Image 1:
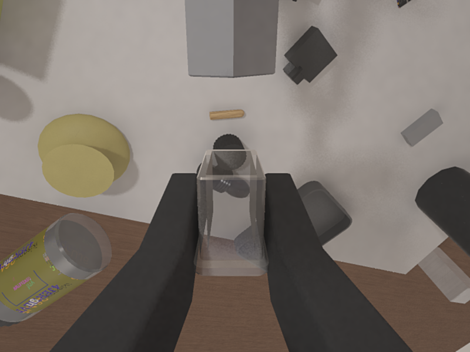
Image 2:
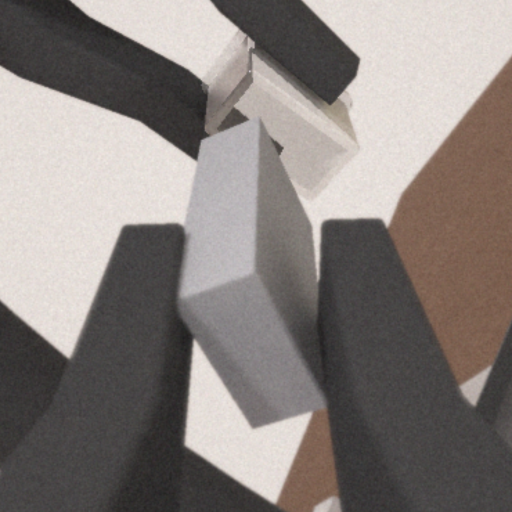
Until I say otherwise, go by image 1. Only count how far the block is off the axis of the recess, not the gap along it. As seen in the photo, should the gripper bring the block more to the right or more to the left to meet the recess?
It should bring it more to the left.
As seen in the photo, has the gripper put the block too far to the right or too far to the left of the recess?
It has put it too far to the right.
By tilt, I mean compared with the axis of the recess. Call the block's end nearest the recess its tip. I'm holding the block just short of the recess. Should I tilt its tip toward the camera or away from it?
Toward the camera.
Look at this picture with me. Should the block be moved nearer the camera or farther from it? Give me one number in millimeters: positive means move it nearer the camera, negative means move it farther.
-5.4 mm
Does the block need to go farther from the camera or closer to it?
Farther from the camera, by 5.4 mm.
